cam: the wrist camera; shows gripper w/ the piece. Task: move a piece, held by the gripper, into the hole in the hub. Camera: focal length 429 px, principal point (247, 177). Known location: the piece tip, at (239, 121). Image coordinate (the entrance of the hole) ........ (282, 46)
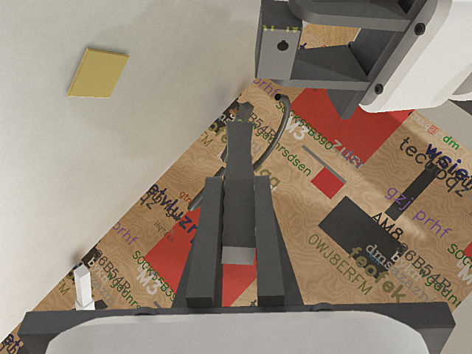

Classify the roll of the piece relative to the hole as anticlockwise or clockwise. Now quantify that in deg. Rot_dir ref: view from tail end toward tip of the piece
Clockwise, 1°
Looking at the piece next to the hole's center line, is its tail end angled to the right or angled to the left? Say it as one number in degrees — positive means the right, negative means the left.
2
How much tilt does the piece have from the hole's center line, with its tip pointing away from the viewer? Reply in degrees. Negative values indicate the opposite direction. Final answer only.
17
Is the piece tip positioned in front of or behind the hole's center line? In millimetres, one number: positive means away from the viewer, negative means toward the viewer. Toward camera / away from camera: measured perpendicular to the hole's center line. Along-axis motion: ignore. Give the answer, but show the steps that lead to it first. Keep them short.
Tip at (239, 121), hole at (282, 46)
Gap along the axis ≈ 29.9 mm
Pushed straight in, it lands at (240, 64)
Its miss has a component of 16.7 px away from the viewer
Scale that way ≈ 1.93 px/mm
Offset = 16.7 / 1.93 = 8.7 mm
Answer: 8.7
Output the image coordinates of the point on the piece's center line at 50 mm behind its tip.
(238, 219)
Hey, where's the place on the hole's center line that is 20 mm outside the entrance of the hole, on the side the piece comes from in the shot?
(284, 83)
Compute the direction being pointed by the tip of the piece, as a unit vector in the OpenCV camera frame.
[-0.01, -0.65, 0.76]
